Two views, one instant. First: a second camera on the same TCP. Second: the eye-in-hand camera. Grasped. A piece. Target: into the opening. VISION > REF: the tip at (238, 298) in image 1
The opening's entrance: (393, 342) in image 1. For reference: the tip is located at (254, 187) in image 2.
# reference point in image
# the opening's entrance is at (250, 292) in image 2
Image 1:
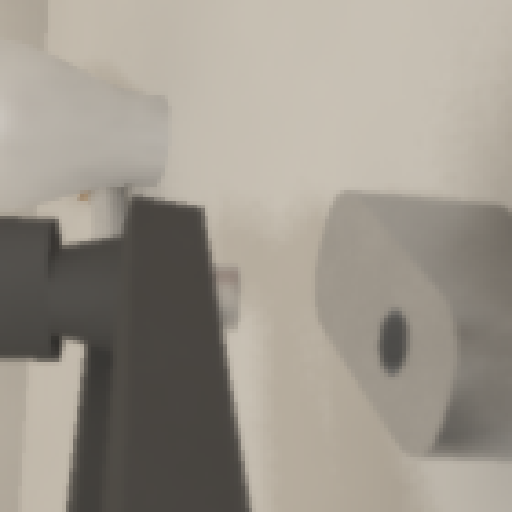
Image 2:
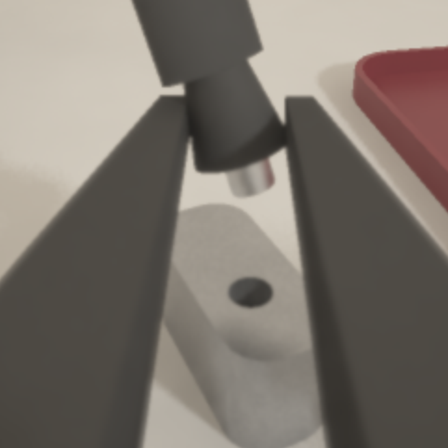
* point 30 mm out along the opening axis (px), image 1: (142, 325)
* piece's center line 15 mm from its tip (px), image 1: (109, 293)
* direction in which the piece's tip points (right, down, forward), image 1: [0.99, 0.04, -0.15]
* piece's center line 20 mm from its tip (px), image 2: (216, 74)
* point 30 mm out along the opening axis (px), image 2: (253, 138)
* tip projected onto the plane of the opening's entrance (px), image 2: (252, 274)
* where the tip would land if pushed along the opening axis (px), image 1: (386, 309)
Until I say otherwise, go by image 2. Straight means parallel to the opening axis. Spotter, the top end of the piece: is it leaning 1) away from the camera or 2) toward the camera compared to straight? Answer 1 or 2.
1
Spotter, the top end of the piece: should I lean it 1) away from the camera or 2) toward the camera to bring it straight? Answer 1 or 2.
2
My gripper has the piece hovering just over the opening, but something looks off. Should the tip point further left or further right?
Further left.
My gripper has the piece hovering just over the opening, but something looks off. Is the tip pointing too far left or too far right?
Too far right.
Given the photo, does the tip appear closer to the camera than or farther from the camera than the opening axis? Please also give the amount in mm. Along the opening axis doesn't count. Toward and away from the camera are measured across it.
4.5 mm farther
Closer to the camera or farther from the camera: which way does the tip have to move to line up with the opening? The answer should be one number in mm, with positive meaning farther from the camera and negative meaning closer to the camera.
-4.5
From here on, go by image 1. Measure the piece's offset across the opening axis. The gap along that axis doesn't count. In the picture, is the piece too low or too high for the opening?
It's too high in the picture.
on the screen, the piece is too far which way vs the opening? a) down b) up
b
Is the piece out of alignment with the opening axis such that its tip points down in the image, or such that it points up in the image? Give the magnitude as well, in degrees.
2° up
